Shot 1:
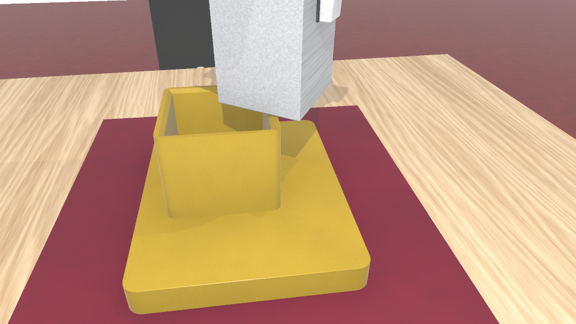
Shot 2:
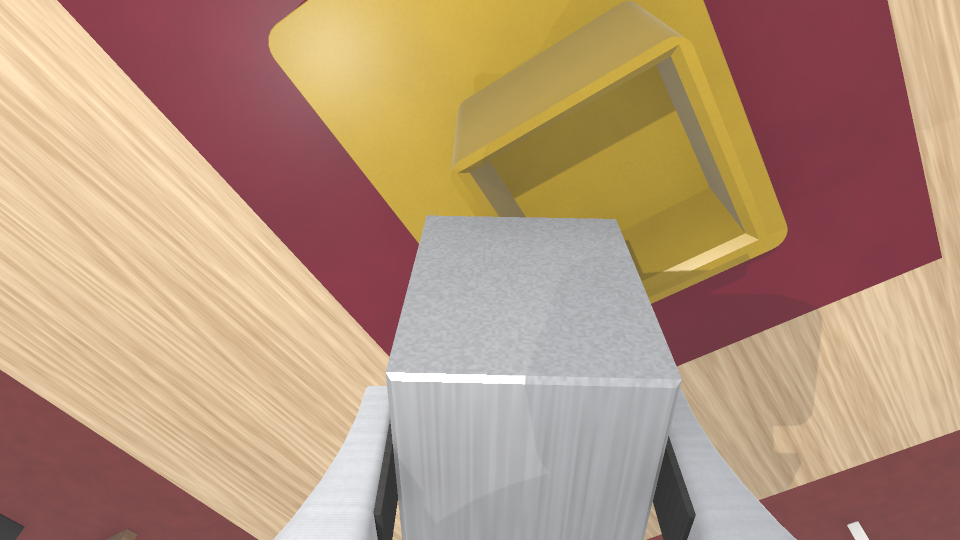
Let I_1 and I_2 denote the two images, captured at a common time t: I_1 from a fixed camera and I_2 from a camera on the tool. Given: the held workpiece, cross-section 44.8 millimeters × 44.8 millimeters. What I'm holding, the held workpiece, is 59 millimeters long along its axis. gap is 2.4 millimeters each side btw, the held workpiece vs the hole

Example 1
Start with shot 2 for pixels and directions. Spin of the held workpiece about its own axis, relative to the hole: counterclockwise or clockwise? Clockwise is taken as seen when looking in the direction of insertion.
Clockwise

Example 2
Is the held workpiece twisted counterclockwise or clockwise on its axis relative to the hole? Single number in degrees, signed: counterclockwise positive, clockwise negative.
-32

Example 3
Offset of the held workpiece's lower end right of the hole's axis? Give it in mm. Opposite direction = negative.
-27.6

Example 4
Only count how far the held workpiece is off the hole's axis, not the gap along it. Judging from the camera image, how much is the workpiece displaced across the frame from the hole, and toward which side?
27.6 mm toward the left

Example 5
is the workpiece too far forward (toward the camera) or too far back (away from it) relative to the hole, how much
too far back, 17.7 mm

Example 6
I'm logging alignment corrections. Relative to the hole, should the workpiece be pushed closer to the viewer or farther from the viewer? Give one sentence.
It should be pushed closer to the viewer.

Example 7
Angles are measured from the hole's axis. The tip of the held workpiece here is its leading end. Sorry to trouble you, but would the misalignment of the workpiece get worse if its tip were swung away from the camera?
Yes
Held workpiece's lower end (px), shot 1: (277, 93)
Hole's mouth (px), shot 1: (217, 107)
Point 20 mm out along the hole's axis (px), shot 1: (214, 69)
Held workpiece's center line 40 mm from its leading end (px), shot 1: (276, 18)
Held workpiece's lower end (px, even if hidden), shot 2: (517, 294)
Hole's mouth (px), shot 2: (613, 207)
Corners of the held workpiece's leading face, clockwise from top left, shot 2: (430, 217), (610, 220), (591, 362), (436, 358)
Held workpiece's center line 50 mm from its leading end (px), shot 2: (524, 442)
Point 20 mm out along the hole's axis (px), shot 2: (631, 251)
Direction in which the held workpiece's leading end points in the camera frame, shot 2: [0.03, -0.50, 0.86]
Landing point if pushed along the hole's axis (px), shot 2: (516, 290)
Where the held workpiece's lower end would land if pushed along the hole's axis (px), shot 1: (277, 96)

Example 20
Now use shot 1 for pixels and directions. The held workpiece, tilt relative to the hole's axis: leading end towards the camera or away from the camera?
Away

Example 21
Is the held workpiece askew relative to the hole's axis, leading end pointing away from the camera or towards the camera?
Away
